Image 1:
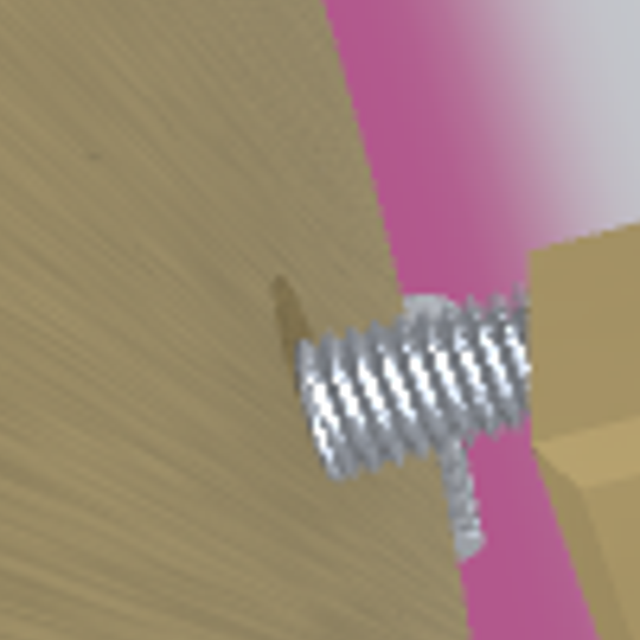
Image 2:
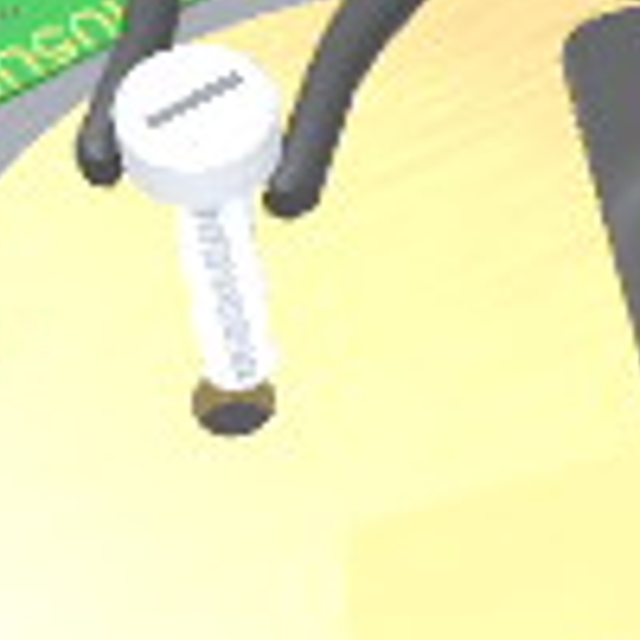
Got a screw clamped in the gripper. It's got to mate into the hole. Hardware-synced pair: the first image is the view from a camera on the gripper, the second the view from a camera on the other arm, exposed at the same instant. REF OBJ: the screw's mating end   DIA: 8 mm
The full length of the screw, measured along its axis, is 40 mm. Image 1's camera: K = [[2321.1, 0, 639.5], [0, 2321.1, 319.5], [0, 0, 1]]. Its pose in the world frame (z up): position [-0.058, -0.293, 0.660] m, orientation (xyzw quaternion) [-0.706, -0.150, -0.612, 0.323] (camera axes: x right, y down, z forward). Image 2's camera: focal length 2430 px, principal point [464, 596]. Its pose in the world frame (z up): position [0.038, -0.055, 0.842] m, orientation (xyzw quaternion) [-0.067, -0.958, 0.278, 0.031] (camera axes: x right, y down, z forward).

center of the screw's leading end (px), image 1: [314, 412]
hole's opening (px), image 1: [301, 355]
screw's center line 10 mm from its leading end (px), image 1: [500, 363]
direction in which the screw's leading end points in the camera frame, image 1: [-0.97, 0.26, 0.00]
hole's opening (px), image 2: [233, 402]
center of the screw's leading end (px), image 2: [236, 362]
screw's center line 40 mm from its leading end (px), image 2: [194, 101]
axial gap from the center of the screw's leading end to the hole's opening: 0.5 mm
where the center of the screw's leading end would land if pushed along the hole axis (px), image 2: [237, 365]
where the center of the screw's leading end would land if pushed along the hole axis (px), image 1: [305, 415]
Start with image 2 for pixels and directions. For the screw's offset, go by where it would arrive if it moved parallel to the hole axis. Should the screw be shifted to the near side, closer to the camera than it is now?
Yes
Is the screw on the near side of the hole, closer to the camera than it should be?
No
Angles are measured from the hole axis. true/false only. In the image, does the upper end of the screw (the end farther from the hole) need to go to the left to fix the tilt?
false
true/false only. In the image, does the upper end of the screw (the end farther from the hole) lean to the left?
true
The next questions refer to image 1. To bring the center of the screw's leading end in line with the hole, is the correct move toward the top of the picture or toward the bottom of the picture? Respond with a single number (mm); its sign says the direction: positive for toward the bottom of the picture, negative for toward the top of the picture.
-3.1
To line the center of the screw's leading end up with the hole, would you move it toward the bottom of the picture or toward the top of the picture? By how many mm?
up, 3.1 mm
